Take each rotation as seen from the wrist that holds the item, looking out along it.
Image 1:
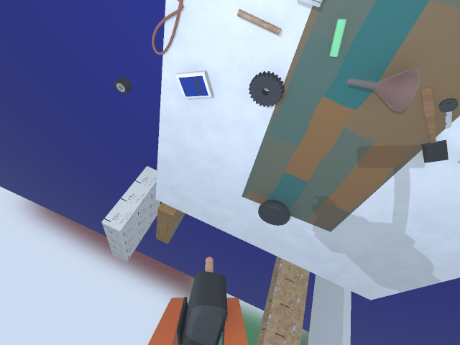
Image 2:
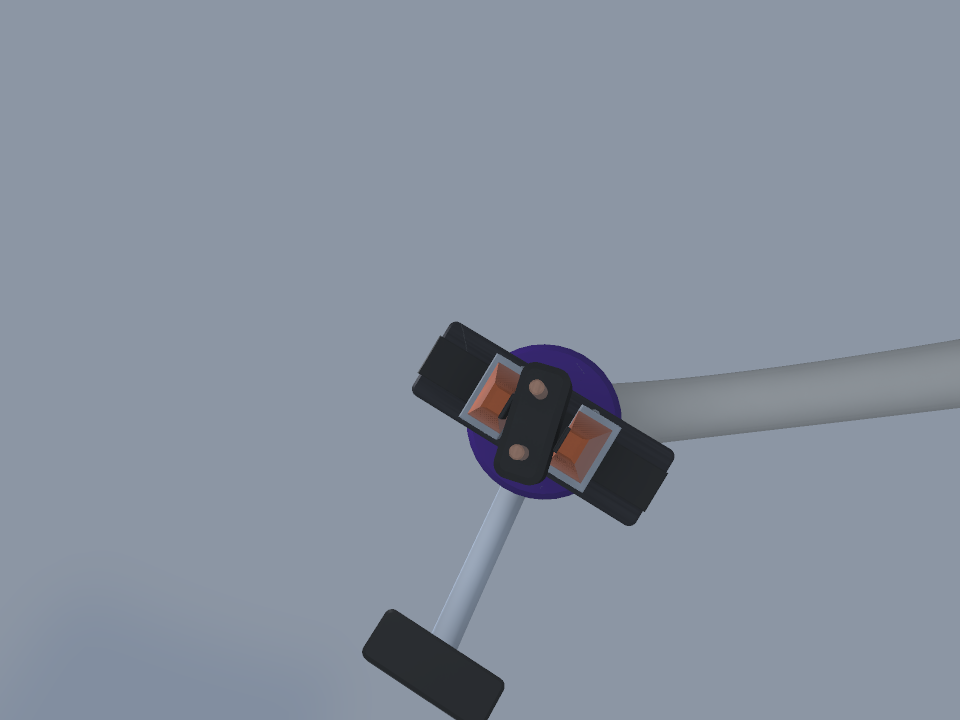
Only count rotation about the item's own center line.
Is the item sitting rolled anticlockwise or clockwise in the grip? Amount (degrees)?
14.1° clockwise
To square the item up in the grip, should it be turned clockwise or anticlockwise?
Anticlockwise
